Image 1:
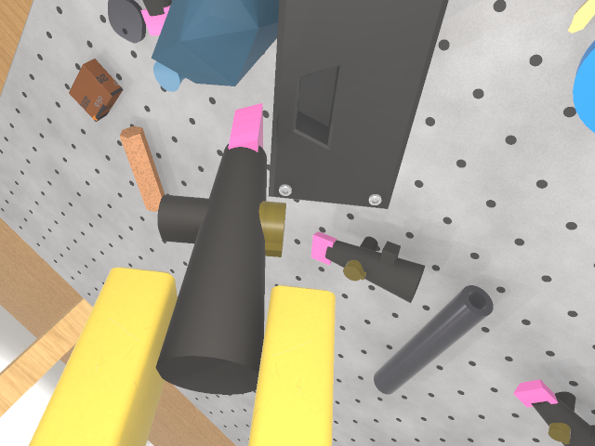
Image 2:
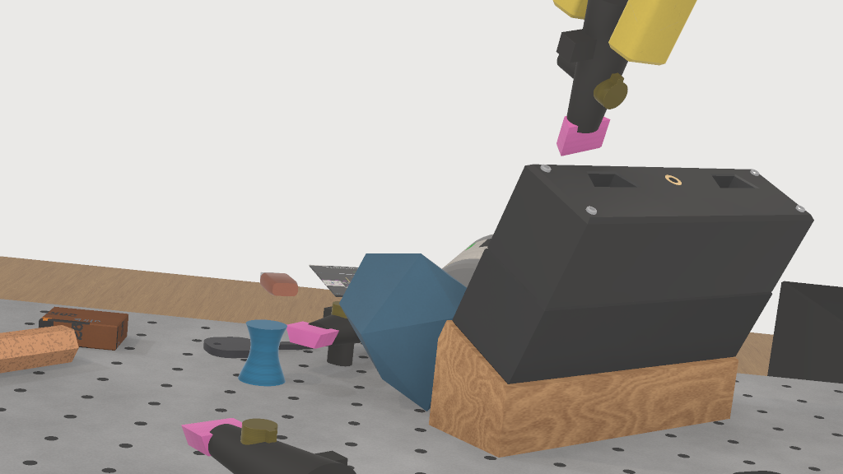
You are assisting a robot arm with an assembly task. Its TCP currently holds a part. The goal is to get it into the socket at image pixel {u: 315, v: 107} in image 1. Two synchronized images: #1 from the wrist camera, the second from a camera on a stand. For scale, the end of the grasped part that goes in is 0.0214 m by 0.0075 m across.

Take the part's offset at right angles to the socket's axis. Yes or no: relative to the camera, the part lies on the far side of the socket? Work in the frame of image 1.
Yes
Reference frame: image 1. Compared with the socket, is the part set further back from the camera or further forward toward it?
Further back
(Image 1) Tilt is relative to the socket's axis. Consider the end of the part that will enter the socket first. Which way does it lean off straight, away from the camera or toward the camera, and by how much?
Toward the camera, 12°
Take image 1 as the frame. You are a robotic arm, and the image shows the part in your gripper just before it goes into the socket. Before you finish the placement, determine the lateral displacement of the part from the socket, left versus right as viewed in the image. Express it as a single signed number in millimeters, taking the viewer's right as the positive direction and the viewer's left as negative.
-17.1 mm
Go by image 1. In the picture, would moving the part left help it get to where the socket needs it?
No
